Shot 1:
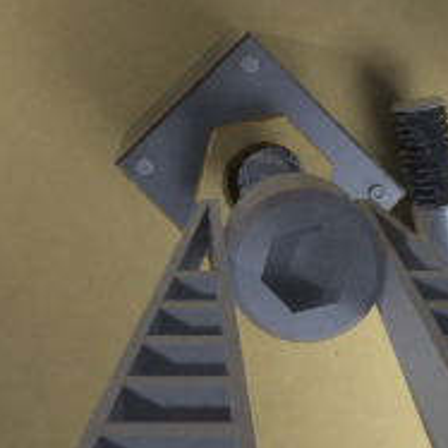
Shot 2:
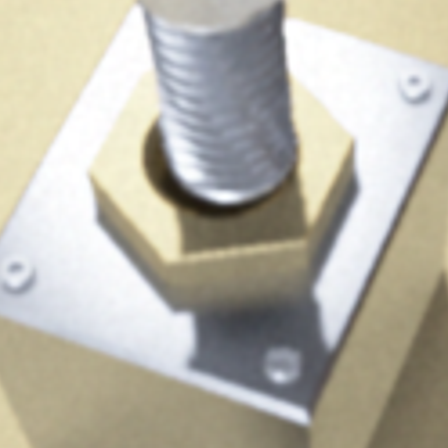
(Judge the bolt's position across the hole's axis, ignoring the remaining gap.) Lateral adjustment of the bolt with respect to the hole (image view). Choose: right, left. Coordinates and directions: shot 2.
Left
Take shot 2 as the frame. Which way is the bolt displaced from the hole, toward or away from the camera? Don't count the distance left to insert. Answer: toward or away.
toward
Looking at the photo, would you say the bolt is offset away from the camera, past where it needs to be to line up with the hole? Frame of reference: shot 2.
No
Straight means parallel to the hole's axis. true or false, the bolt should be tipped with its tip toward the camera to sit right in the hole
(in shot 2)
false
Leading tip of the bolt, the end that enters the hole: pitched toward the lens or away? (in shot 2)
Toward the lens
